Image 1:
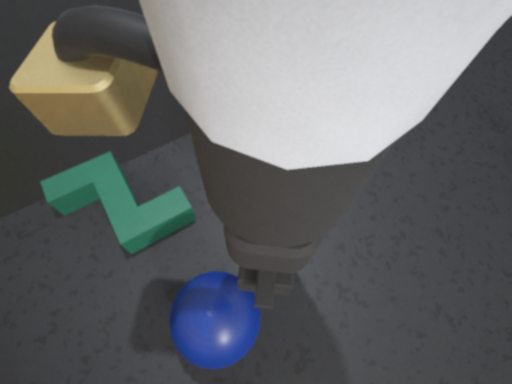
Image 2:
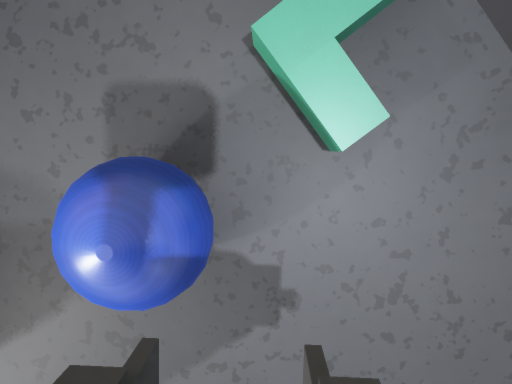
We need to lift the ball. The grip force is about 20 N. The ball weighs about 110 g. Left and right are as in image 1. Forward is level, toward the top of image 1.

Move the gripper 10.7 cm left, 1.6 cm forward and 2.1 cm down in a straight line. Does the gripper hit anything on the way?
No
